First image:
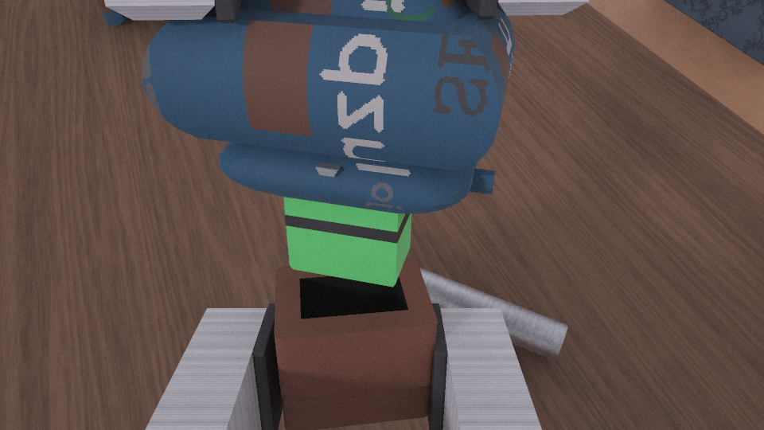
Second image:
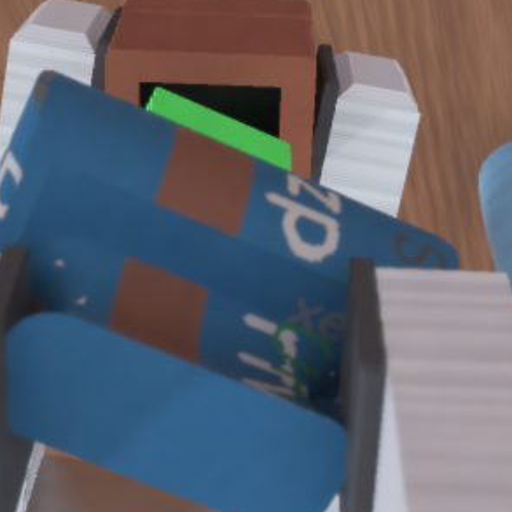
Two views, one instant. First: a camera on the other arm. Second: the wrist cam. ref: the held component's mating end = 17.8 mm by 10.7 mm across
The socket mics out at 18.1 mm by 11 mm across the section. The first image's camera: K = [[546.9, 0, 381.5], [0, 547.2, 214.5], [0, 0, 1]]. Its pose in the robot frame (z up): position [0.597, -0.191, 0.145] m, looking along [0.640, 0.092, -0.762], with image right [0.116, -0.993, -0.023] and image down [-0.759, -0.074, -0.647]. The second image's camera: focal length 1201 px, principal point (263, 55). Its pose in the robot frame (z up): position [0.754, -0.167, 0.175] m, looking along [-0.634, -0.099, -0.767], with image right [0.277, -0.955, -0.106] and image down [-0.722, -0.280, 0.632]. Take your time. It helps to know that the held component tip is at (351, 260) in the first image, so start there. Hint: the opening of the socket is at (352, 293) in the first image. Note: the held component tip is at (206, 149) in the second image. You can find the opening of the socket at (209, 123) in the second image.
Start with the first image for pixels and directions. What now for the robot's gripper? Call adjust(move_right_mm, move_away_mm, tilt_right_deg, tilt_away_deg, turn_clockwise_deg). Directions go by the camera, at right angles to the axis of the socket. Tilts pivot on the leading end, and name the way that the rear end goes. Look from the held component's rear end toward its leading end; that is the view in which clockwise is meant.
adjust(0.0, 0.1, 0, 0, -23)
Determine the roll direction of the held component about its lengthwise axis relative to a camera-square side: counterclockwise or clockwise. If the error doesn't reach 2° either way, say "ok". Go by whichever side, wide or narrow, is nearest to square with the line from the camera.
Clockwise
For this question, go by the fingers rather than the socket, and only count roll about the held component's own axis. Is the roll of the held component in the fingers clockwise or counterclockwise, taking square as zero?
Clockwise
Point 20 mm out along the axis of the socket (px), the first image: (350, 193)
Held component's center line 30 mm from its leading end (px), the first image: (348, 85)
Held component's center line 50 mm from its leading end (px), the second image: (173, 408)
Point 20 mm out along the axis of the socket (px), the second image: (200, 197)
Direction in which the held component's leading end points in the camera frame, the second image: [0.01, -0.36, 0.93]
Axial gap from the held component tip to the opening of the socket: 7 mm
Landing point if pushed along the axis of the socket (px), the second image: (209, 124)
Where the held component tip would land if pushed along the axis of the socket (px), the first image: (352, 294)
